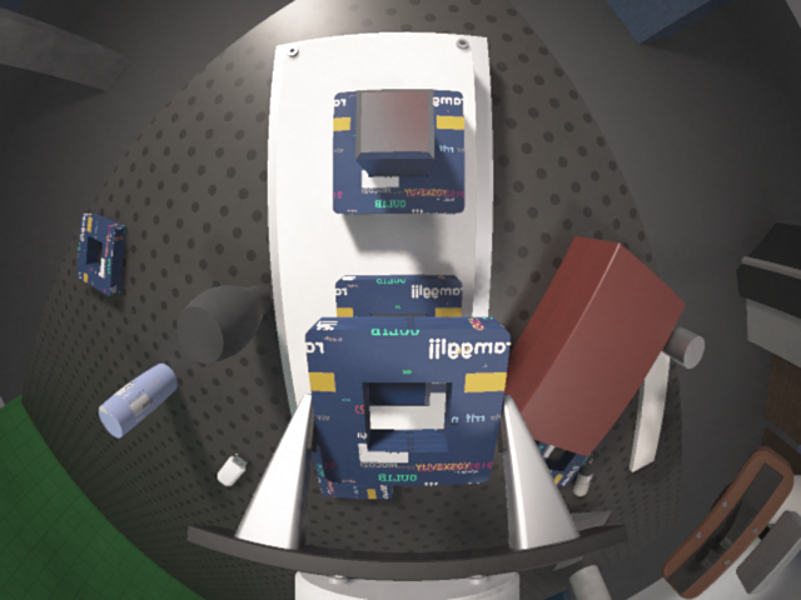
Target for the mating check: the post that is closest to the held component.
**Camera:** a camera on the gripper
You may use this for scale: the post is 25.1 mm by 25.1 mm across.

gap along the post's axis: 6.7 mm

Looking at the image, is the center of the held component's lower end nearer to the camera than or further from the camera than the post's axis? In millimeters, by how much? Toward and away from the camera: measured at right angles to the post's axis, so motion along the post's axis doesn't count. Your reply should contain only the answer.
further, 3.3 mm

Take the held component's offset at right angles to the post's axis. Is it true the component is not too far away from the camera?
No

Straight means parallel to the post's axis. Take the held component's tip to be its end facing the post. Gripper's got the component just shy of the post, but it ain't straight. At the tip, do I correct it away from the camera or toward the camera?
Toward
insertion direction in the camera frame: [0.00, -0.26, 0.96]
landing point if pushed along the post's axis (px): [407, 388]
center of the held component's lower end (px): [407, 398]

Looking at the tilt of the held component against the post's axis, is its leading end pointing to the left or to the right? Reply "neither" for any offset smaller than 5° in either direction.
neither
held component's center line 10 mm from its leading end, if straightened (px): [407, 414]
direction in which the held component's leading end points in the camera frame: [0.00, -0.24, 0.97]

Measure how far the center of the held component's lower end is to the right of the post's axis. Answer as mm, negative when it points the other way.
+4.2

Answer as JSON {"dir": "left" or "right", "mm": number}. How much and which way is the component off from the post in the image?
{"dir": "right", "mm": 4.2}
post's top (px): [396, 380]
